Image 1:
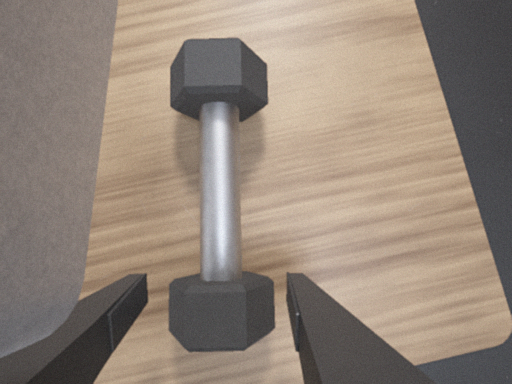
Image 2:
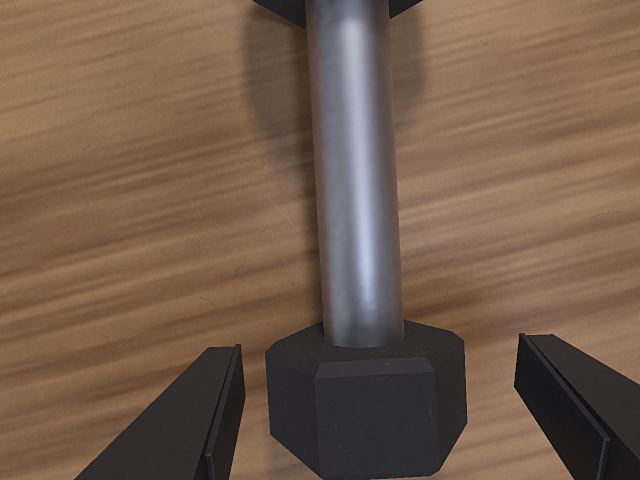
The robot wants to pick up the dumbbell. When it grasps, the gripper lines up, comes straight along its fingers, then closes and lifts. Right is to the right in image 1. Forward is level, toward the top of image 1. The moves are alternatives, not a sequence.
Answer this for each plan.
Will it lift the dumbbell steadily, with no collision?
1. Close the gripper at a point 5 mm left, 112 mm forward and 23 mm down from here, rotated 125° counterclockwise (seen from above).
No.
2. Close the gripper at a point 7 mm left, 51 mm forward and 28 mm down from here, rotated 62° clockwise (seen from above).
No.
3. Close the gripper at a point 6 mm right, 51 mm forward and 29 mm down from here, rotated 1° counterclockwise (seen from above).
Yes.
